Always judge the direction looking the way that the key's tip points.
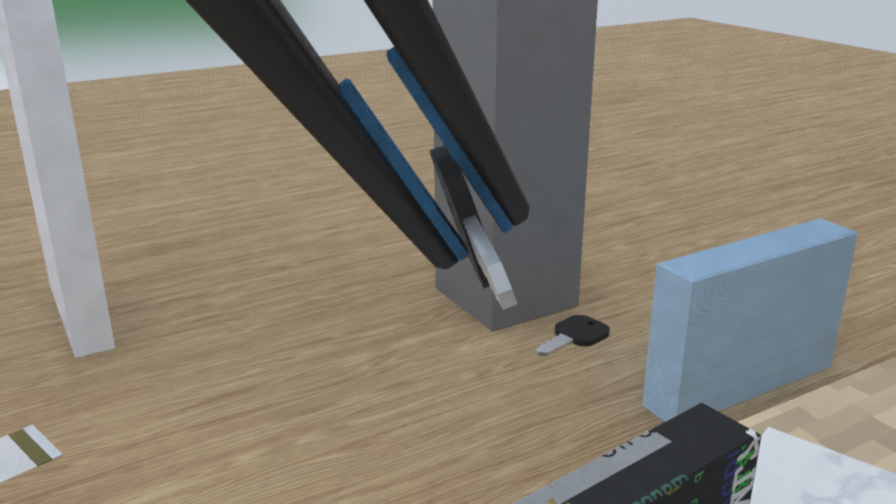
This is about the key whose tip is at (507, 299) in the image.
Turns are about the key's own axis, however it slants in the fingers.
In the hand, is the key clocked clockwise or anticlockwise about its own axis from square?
anticlockwise

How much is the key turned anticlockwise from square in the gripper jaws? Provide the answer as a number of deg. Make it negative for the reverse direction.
+13
